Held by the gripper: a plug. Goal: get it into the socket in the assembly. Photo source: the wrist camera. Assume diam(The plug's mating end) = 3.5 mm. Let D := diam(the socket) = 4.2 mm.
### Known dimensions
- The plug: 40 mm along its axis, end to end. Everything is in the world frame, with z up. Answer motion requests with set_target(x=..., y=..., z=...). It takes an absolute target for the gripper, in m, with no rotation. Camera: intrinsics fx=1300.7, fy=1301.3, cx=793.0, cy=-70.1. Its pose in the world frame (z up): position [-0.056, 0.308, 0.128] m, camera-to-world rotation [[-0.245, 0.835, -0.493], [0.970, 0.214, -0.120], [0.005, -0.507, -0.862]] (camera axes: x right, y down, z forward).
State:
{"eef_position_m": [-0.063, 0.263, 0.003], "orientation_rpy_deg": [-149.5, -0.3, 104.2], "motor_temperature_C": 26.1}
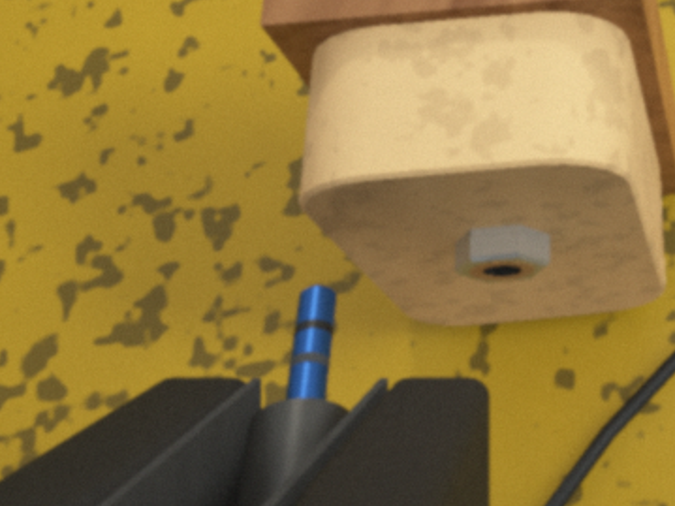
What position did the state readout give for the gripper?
[-0.063, 0.263, 0.003]
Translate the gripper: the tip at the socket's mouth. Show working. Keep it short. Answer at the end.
Now at [-0.063, 0.263, 0.003]
Move by [-0.009, 0.013, -0.013]
x: -0.063 - 0.009 = -0.072
y: 0.263 + 0.013 = 0.276
z: 0.003 - 0.013 = -0.010
Answer: set_target(x=-0.072, y=0.276, z=-0.010)
